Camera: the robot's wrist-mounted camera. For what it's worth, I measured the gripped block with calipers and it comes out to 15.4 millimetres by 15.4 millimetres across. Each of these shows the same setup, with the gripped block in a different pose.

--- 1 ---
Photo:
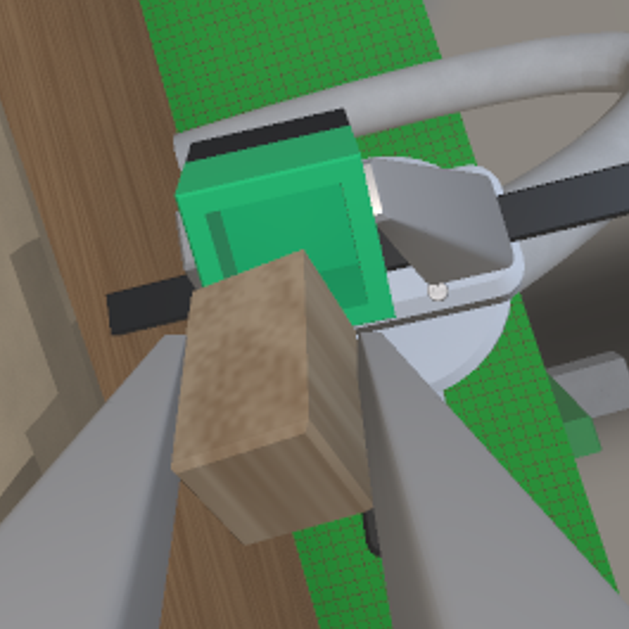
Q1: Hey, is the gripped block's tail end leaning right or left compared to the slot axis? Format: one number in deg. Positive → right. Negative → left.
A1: -1.6

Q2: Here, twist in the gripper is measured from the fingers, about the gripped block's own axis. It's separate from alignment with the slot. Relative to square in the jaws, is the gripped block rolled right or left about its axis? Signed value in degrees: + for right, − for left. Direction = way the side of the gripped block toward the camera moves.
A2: -26.9

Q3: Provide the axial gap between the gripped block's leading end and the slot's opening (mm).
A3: 13.5 mm

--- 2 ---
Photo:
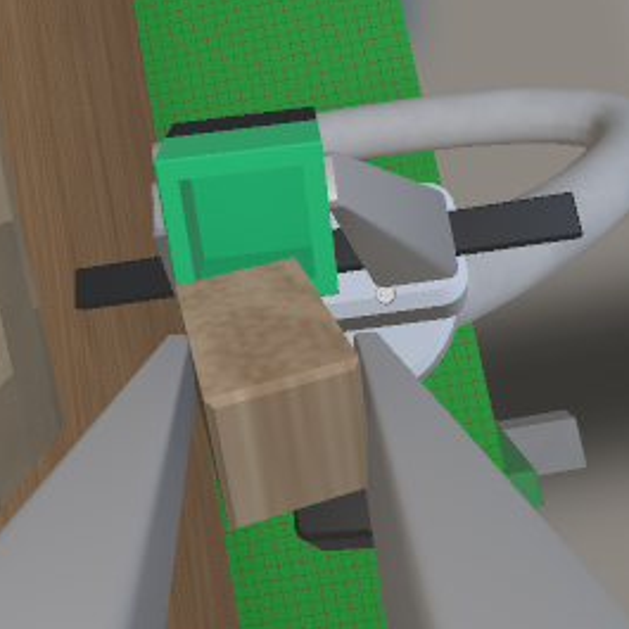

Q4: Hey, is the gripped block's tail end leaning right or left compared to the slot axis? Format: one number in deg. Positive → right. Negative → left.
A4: 13.5

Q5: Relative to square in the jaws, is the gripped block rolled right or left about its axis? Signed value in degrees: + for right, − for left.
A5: -7.8

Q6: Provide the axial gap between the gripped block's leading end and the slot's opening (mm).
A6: 25.5 mm
